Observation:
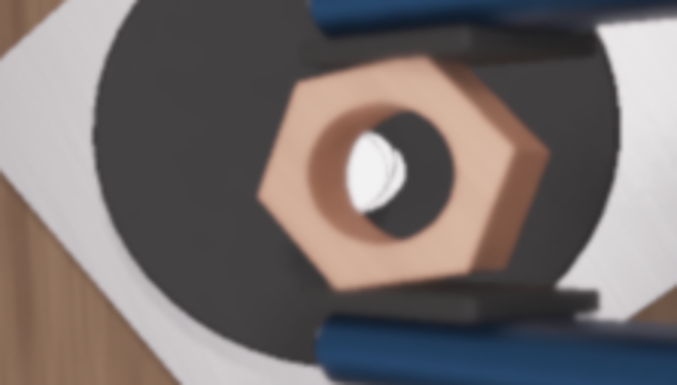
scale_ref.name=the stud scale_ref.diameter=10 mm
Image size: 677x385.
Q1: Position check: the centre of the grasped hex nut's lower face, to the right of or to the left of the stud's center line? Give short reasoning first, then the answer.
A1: Leading end at (420, 176), stud at (342, 171)
Gap along the axis ≈ 63.2 mm
Pushed straight on, it lands at (440, 175)
Its miss has a component of 97.4 px to the right
Scale that way ≈ 9.68 px/mm
Offset = 97.4 / 9.68 = 10.1 mm
Answer: right

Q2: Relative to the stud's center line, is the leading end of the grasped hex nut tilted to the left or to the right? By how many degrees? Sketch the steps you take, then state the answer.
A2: Leading end at (420, 176)
10 mm back along its center line: (371, 173)
If it were straight, that would be at (416, 176)
The difference has a component of 45.2 px to the left
At about 15.19 px/mm, that's 45.2 / 15.19 = 3.0 mm
Its back end leans asin(3.0 / 10) = 17° that way, so its leading end points to the right
Answer: right, 17°
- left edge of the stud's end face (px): (298, 171)
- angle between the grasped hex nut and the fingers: 71°
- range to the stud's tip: 20.2 cm
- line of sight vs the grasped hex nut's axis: 19°
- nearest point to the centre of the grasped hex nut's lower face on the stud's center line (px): (282, 170)
